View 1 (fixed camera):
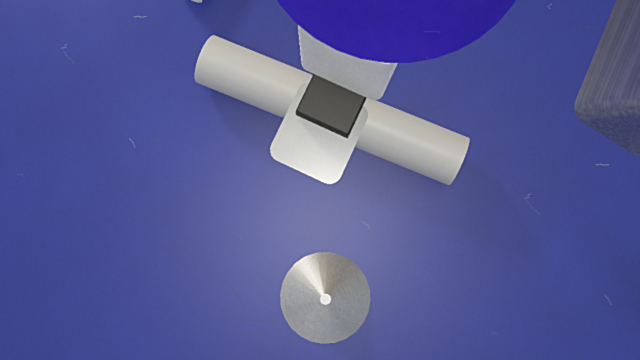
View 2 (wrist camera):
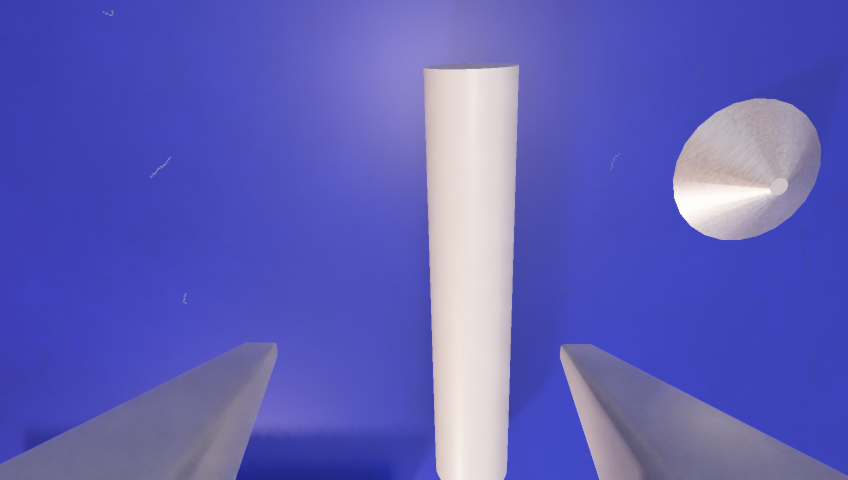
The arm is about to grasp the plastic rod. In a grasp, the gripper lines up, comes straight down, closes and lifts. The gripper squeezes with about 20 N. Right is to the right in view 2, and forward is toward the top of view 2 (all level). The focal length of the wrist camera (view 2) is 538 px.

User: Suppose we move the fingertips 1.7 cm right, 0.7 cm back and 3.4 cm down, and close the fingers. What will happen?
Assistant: It slips out of the fingers as they lift.
